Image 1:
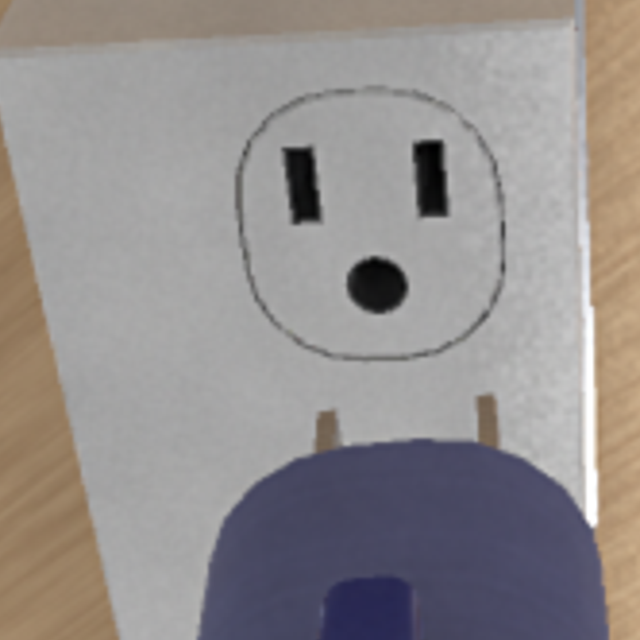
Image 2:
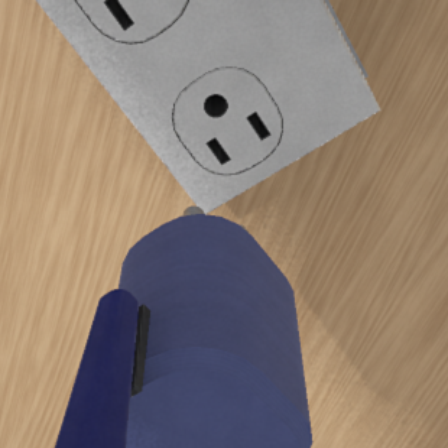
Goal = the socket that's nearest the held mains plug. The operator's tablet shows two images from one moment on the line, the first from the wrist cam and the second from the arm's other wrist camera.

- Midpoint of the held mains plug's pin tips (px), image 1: (419, 488)
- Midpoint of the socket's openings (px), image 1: (371, 231)
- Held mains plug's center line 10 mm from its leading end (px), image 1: (417, 559)
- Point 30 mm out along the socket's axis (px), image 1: (348, 386)
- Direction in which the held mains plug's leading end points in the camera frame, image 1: [0.00, -0.67, 0.74]
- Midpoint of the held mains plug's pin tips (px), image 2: (210, 233)
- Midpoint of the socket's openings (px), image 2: (228, 123)
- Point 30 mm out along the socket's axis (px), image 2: (234, 179)
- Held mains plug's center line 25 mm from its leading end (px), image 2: (209, 305)
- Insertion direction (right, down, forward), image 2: [-0.04, -0.66, 0.75]
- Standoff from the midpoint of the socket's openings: 46.5 mm
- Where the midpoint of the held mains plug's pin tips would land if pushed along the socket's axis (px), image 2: (205, 137)
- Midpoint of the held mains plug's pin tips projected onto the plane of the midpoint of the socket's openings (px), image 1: (443, 229)

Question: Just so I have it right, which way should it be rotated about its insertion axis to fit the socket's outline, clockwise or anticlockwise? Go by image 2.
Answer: Clockwise

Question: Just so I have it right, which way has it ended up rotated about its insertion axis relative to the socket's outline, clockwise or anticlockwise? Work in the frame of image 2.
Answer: Anticlockwise

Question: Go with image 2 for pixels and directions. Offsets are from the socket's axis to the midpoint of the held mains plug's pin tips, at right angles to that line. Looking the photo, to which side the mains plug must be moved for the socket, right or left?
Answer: Right

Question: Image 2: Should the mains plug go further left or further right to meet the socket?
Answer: right

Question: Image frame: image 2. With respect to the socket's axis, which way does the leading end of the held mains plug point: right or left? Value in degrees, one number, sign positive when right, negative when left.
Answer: 2

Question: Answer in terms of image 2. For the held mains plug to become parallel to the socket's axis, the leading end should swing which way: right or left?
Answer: Left

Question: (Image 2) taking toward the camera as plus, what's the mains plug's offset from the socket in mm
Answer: -3.3 mm

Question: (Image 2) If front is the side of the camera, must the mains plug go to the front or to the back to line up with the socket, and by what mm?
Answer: To the front, 3.3 mm.
